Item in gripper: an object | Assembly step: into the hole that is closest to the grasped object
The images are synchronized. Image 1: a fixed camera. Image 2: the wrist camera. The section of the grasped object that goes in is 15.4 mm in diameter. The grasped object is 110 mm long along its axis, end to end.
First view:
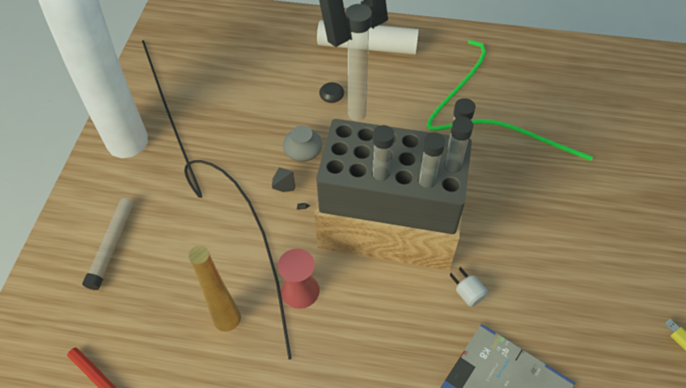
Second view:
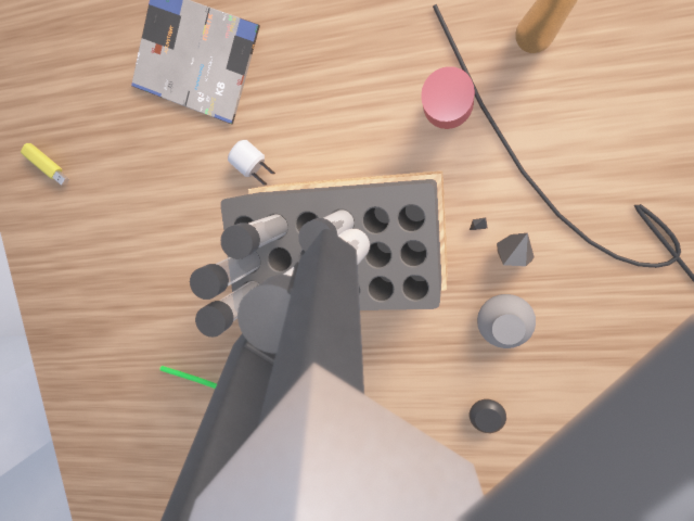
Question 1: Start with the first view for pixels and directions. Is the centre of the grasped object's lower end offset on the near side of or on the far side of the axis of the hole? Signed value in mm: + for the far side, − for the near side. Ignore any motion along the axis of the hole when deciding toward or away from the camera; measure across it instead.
1.5
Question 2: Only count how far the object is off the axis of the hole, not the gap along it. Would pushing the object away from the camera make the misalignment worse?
Yes
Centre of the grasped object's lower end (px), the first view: [357, 114]
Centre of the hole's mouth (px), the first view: [357, 169]
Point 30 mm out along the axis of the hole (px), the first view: [358, 150]
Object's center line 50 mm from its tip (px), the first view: [357, 72]
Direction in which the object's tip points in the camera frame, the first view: [0.01, 0.54, 0.84]
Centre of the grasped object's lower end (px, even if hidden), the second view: [353, 244]
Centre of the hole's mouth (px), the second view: [375, 220]
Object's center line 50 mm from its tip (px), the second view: [327, 268]
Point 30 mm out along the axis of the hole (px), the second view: [367, 227]
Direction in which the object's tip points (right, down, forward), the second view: [0.21, -0.21, 0.96]
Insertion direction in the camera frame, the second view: [0.21, -0.21, 0.96]
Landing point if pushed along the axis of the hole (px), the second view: [378, 222]
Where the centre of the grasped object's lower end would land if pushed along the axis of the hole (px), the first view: [356, 168]
